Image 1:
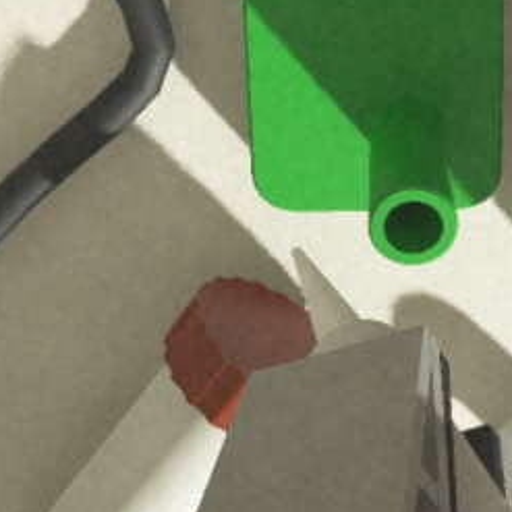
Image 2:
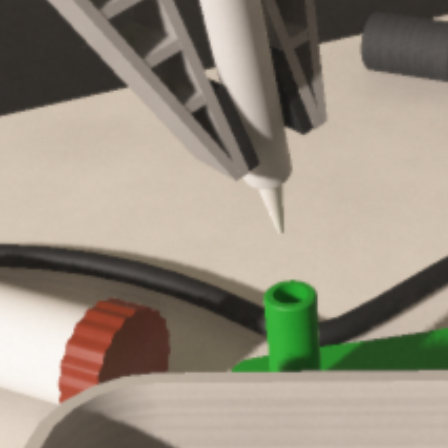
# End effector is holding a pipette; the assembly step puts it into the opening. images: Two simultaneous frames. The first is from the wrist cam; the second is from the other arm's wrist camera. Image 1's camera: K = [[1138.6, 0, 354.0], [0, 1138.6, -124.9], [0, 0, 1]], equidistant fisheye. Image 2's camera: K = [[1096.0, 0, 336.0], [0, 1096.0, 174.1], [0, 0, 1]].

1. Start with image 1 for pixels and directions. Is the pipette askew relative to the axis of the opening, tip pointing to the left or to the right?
left
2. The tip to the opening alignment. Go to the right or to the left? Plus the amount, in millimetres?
right, 12.2 mm
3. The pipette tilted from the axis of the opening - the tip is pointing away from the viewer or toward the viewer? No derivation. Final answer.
toward
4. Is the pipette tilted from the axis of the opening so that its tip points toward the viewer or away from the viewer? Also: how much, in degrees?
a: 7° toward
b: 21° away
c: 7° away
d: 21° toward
a
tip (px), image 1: (296, 251)
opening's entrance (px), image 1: (413, 227)
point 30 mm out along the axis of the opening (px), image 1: (421, 380)
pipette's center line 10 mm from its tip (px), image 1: (326, 306)
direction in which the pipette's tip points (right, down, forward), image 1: [-0.33, -0.26, 0.91]
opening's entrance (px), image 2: (290, 293)
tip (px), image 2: (280, 231)
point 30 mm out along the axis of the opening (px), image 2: (280, 150)
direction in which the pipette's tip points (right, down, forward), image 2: [0.09, 0.64, 0.76]
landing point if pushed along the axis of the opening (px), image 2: (282, 259)
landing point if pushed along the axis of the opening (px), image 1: (300, 225)
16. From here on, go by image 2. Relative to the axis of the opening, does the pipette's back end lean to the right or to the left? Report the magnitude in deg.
left, 5°
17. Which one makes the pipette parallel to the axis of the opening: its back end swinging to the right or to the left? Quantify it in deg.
right, 5°
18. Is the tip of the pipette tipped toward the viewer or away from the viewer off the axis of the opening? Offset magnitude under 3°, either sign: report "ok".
away
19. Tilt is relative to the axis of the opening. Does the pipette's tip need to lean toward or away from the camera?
It needs to lean toward the camera.
